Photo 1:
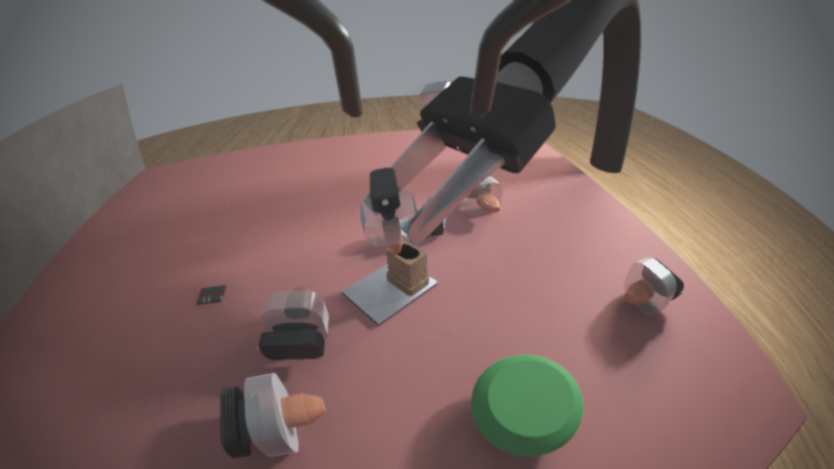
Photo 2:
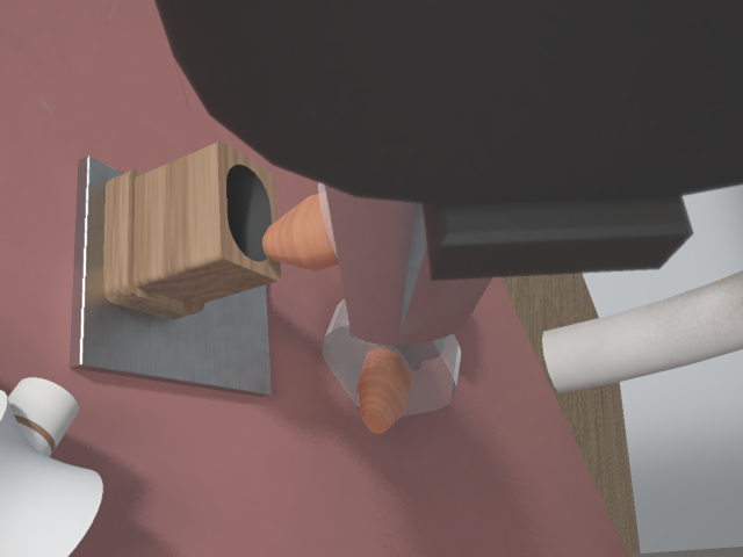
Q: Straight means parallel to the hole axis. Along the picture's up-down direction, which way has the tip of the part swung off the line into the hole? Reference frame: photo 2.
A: Upward
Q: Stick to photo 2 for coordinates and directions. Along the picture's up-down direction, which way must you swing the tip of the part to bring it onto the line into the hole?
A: Downward
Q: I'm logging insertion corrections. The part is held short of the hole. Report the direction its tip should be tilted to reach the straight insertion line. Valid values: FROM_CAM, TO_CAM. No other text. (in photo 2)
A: FROM_CAM
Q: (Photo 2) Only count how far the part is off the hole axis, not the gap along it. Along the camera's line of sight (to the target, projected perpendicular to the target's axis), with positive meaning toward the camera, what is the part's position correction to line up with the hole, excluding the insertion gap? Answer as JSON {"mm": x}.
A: {"mm": 2.1}
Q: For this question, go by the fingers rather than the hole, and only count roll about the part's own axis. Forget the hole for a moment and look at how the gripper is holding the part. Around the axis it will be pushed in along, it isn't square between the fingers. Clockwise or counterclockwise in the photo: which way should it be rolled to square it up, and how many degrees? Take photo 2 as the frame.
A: counterclockwise, 31 degrees
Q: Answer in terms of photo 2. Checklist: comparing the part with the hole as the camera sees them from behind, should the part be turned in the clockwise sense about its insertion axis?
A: No
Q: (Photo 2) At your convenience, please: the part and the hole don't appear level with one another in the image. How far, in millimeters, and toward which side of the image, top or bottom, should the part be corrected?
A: Toward the top, 9.0 mm
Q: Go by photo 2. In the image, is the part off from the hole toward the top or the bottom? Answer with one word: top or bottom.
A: bottom
